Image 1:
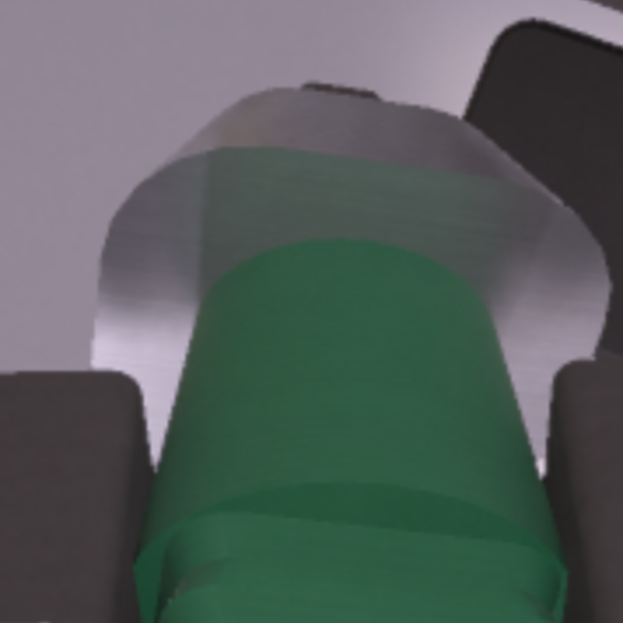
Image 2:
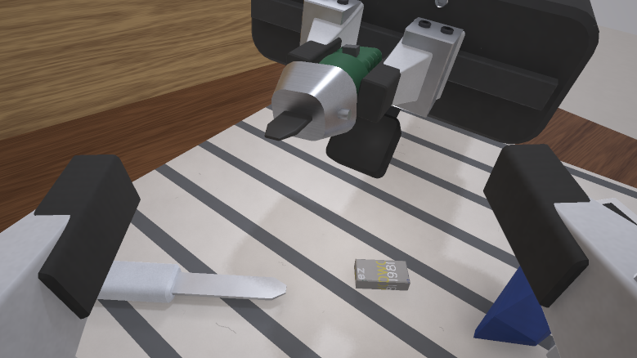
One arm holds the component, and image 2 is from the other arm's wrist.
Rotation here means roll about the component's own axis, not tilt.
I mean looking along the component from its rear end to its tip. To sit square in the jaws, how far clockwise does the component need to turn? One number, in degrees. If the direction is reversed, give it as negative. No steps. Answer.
-11
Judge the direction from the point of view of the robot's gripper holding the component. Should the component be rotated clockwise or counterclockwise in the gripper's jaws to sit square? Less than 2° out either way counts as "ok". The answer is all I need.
Counterclockwise
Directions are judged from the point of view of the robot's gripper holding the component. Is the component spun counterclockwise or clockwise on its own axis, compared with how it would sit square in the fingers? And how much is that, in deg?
Clockwise, 11°
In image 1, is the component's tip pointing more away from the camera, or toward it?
Away
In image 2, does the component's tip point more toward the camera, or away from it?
Toward
